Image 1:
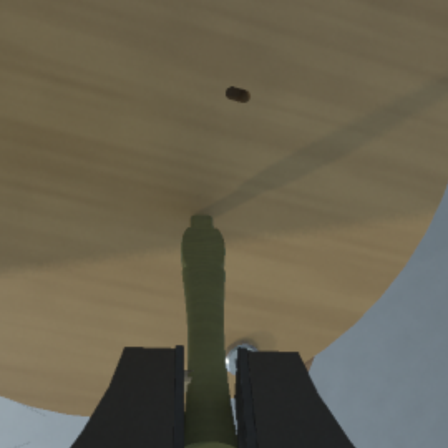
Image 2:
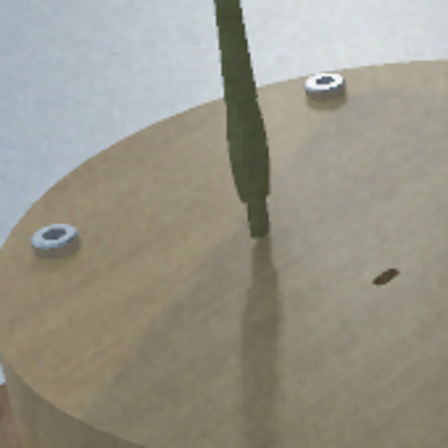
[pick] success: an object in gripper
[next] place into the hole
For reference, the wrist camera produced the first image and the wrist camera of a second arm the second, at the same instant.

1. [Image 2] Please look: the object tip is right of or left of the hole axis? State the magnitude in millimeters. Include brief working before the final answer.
Tip at [260, 235], hole at [386, 277]
Gap along the axis ≈ 0.6 mm
Pushed straight in, it lands at [261, 238]
Its miss has a component of 117.6 px left
Scale that way ≈ 7.9 px/mm
Offset = 117.6 / 7.9 = 14.9 mm
Answer: 14.9 mm left
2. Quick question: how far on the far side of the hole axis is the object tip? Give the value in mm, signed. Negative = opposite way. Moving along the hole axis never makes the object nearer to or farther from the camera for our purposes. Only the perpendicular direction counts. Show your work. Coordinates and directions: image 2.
Image 2: tip at [260, 235], hole at [386, 277]
Image 1: tip at [201, 219], hole at [238, 94]
Let g be the gap along the axis, d the offset away from image 2's camera, and s the offset to the right in image 2
s ≈ -14.9 mm
In image 2 it looks 7.4 mm out along the axis: 0.86 g + 0.5 d + 0.02 s = 7.4
In image 1 it looks 19.8 mm across the axis (down is positive): 0.88 d - 0.48 s = 19.8
Solving: g = 0.6 mm, d = 14.4 mm
Answer: 14.4
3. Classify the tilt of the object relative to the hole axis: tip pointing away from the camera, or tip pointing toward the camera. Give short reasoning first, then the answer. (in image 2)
If it were straight, the object would be seen about 62° from end-on
It's seen about 77° from end-on
Its rear end leans 77 - 62 = 15° away from the camera, so its tip points toward the camera
Answer: Toward
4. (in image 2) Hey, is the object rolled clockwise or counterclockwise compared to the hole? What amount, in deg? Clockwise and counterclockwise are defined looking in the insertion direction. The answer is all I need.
17 degrees counterclockwise
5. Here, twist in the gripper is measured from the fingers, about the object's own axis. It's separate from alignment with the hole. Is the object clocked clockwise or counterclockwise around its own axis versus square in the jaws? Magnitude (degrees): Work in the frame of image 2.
0 degrees
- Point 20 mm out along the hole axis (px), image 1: [282, 123]
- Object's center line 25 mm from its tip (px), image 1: [204, 298]
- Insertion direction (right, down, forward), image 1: [-0.20, -0.35, 0.91]
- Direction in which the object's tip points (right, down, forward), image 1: [0.05, -0.47, 0.88]
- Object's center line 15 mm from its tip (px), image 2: [244, 121]
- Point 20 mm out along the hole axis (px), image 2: [367, 131]
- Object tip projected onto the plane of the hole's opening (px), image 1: [200, 218]
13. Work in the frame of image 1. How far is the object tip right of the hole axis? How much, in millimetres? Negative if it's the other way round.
-5.5
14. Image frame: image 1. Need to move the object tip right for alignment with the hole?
Yes
